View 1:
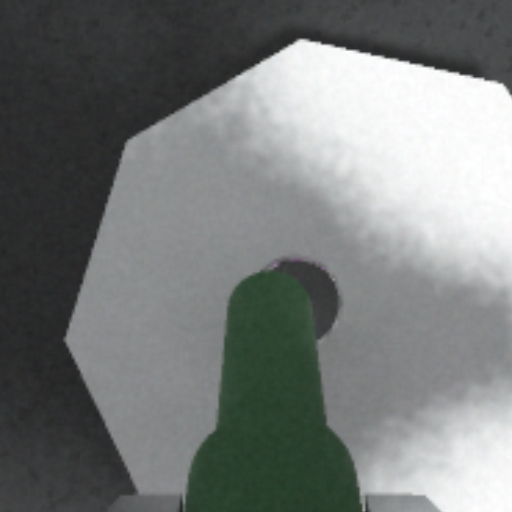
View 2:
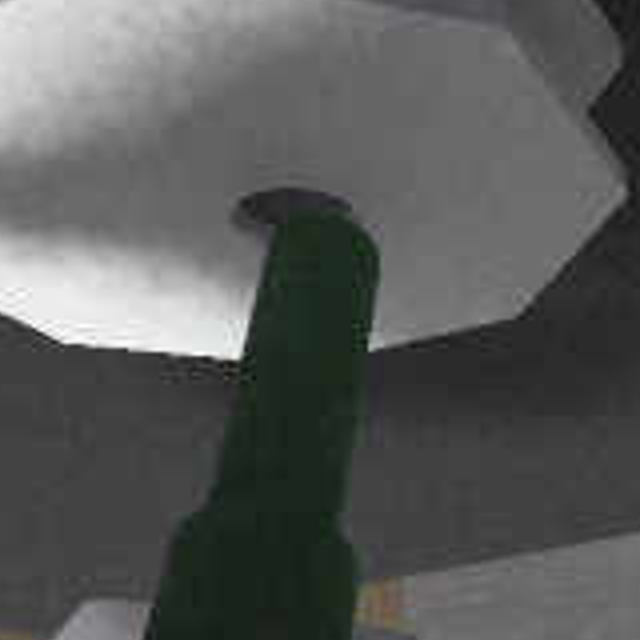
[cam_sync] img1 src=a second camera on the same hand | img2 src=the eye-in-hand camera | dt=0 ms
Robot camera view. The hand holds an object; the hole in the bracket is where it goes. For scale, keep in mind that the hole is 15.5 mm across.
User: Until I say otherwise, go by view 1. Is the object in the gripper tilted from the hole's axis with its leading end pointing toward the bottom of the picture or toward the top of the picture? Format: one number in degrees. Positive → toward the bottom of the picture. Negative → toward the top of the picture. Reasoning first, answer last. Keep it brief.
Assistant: Leading end at x=269, y=309
50 mm back along its center line: x=272, y=479
If it were straight, that would be at x=220, y=283
The difference has a component of 196.2 px toward the bottom of the picture
At about 8.68 px/mm, that's 196.2 / 8.68 = 22.6 mm
Its back end leans asin(22.6 / 50) = 27° that way, so its leading end points toward the top of the picture
So: -27
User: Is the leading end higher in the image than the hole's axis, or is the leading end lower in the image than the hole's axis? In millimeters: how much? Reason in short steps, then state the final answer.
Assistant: Leading end at x=269, y=309, hole at x=295, y=302
Gap along the axis ≈ 5.9 mm
Pushed straight in, it lands at x=273, y=311
Its miss has a component of 9.2 px toward the bottom of the picture
Scale that way ≈ 5.7 px/mm
Offset = 9.2 / 5.7 = 1.6 mm
So: 1.6 mm lower
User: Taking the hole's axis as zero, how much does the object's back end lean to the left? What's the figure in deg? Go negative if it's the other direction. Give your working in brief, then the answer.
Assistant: Leading end at x=269, y=309
50 mm back along its center line: x=272, y=479
If it were straight, that would be at x=220, y=283
The difference has a component of 45.6 px to the right
At about 8.3 px/mm, that's 45.6 / 8.3 = 5.5 mm
Its back end leans asin(5.5 / 50) = 6° that way, so its leading end points to the left
So: -6
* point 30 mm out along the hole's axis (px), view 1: x=277, y=287
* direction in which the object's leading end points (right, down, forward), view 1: [0.00, -0.24, 0.97]
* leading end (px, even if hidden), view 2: x=324, y=258
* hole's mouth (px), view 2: x=293, y=221
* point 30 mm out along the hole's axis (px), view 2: x=294, y=444
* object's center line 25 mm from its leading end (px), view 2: x=298, y=392
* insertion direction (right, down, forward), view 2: [-0.02, -0.98, 0.17]
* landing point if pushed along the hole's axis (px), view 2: x=323, y=215
